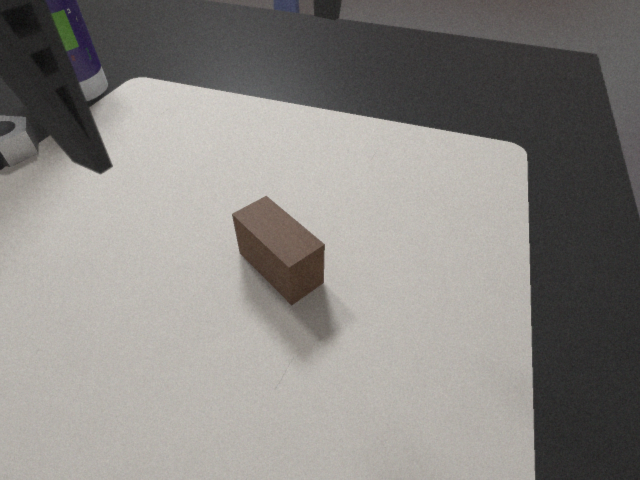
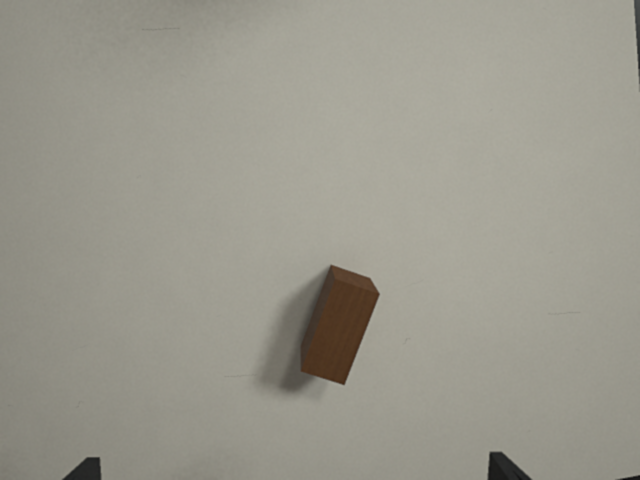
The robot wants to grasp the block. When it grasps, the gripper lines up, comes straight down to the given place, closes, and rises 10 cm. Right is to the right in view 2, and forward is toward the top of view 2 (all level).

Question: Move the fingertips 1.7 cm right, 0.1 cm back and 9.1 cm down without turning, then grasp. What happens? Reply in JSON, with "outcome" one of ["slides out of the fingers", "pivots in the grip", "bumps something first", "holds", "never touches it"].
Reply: {"outcome": "holds"}
